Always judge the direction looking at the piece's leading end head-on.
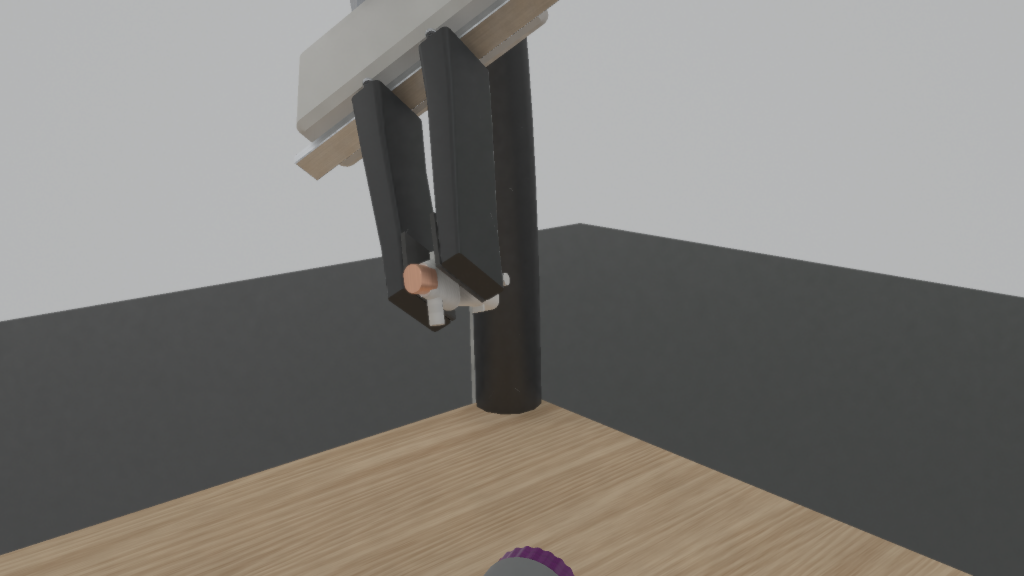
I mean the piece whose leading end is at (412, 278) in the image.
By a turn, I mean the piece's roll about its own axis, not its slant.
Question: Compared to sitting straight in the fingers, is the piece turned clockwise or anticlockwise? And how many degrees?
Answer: Clockwise, 20 degrees
